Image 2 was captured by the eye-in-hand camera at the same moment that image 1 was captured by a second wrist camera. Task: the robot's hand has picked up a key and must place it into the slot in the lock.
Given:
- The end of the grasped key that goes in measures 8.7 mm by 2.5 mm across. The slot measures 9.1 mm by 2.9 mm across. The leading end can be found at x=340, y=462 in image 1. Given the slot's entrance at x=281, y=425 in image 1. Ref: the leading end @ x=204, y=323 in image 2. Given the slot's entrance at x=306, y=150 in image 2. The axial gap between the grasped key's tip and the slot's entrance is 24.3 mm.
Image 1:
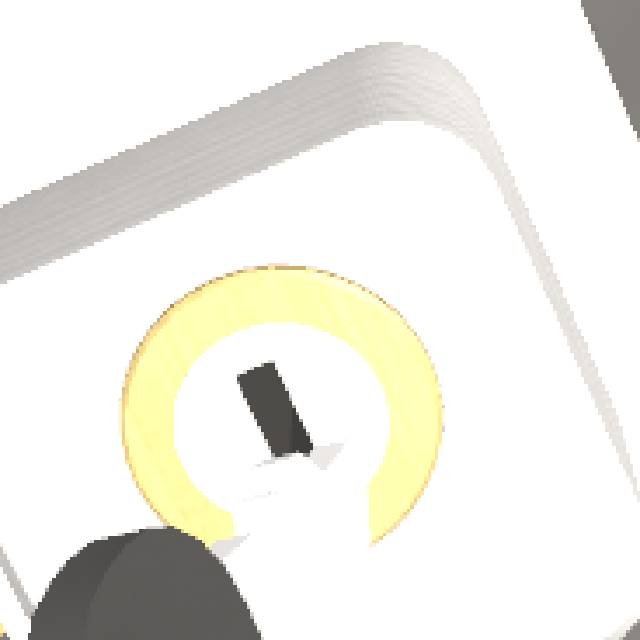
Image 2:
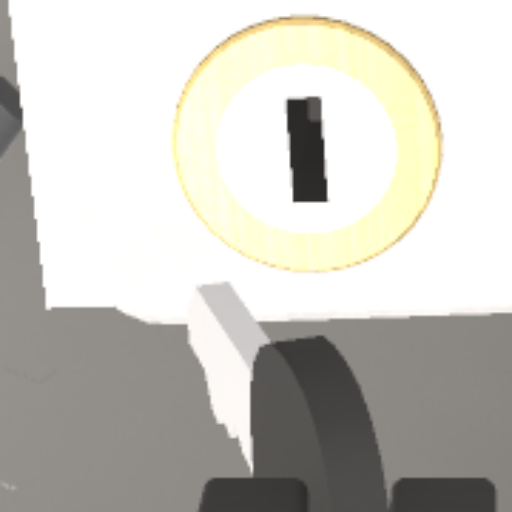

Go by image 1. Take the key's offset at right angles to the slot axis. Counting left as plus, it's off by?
-3.8 mm
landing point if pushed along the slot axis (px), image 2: x=235, y=201
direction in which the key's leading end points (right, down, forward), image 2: [-0.34, -0.39, 0.86]
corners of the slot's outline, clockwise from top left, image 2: x=285, y=97, x=320, y=96, x=328, y=201, x=293, y=202

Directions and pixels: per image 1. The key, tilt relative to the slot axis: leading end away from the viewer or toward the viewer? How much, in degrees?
9° toward

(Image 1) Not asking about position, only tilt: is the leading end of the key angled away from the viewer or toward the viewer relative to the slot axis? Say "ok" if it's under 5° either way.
toward
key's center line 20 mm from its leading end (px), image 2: x=277, y=436
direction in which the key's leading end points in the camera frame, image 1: [0.32, -0.48, 0.81]
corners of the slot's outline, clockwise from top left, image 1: x=234, y=375, x=272, y=359, x=327, y=473, x=289, y=489
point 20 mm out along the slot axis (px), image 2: x=288, y=244

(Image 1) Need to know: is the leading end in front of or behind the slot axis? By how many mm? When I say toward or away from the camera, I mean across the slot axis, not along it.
6.5 mm in front

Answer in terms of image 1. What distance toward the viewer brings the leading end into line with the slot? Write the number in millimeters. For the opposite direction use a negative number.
-6.5
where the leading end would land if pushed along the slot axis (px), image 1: x=338, y=335
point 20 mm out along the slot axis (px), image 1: x=276, y=534
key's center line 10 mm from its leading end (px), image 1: x=286, y=543

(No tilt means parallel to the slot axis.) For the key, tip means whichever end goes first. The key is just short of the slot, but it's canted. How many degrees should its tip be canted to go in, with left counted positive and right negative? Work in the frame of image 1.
+18°

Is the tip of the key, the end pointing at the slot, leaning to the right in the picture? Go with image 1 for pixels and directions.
Yes

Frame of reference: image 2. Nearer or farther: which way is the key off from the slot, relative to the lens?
Farther

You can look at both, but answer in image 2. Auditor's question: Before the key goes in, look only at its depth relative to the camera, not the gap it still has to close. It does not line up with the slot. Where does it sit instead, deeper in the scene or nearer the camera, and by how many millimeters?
Deeper in the scene, 5.8 mm
